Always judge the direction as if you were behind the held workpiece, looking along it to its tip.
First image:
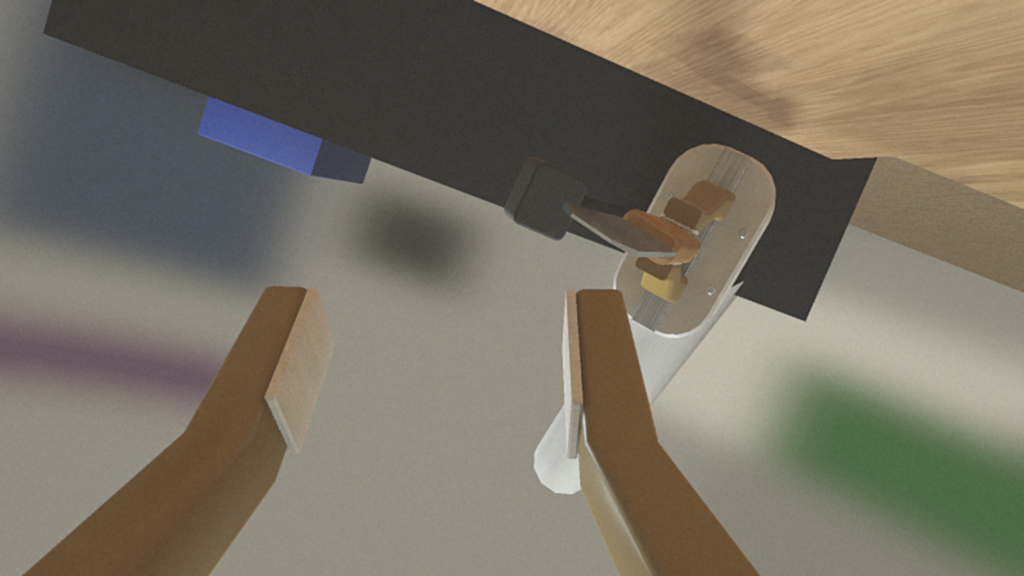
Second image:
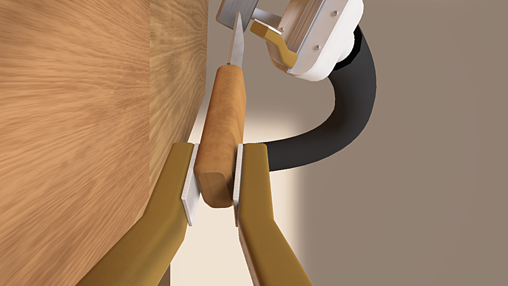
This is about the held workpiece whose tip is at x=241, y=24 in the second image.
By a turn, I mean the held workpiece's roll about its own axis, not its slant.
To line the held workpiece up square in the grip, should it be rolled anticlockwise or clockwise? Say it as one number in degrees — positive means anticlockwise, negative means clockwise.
-6
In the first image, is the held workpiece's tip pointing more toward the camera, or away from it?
Toward
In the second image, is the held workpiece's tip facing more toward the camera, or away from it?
Away
